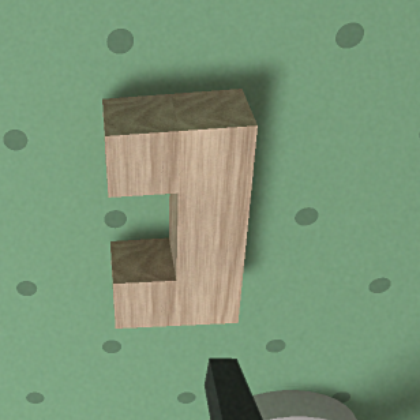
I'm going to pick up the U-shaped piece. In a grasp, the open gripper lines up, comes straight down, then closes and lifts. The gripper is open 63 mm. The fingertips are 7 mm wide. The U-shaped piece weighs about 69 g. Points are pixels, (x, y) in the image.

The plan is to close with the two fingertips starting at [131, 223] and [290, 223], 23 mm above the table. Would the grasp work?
Yes.
